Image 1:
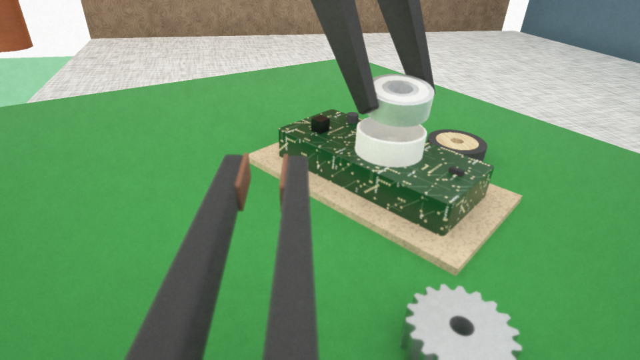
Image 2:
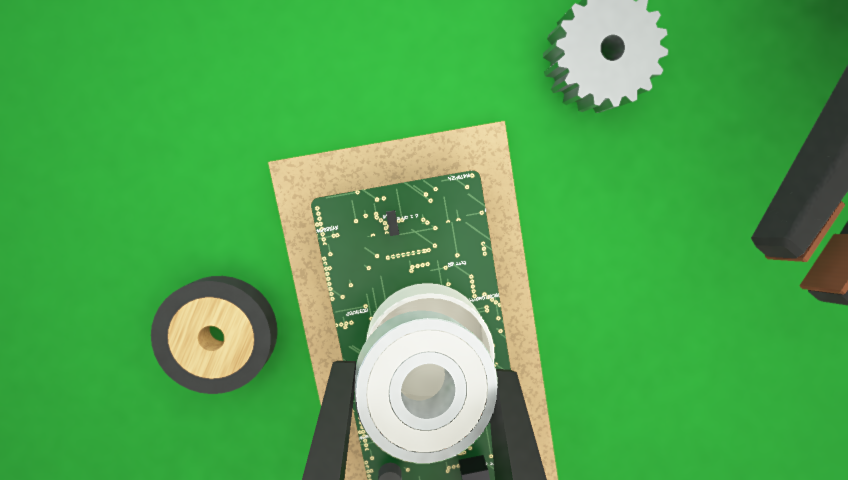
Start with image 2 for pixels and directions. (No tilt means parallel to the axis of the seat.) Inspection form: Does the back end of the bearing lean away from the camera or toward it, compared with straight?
The back end leans 6° toward the camera.

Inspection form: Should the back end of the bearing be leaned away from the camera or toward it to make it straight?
The back end should be leaned 6° away from the camera.

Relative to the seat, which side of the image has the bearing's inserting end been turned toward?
Left

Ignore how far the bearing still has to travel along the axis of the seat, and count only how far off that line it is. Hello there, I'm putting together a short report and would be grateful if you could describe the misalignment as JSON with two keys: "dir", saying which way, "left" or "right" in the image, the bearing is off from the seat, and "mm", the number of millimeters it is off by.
{"dir": "left", "mm": 3.2}
